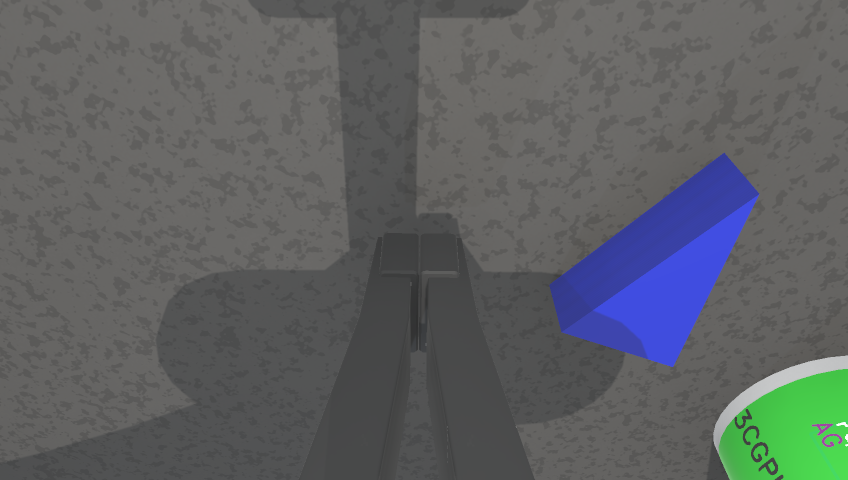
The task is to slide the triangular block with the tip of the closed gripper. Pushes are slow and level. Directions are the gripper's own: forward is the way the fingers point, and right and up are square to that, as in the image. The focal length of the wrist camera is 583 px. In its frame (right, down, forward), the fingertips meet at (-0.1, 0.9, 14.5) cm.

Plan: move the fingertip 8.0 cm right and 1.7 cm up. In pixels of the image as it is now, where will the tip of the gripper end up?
(765, 221)

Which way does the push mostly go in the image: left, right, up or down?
right

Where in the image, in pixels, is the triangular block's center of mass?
(647, 280)

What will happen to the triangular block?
It slides, and turns clockwise by about 30° (seen from above).

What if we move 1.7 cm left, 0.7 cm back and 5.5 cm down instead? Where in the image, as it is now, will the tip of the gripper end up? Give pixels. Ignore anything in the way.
(359, 431)
